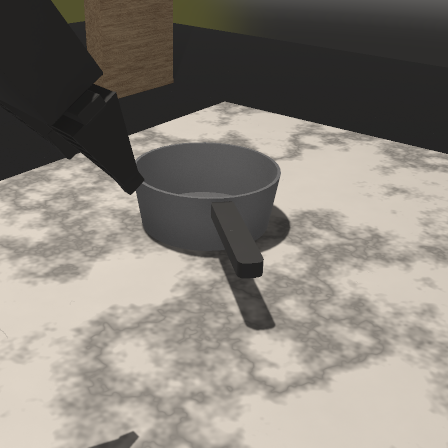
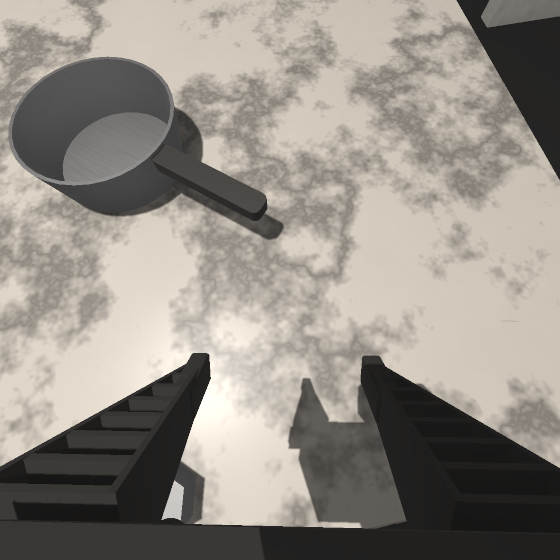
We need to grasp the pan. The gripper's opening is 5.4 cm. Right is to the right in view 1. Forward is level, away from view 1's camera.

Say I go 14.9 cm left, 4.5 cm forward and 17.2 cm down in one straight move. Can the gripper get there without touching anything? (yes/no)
no
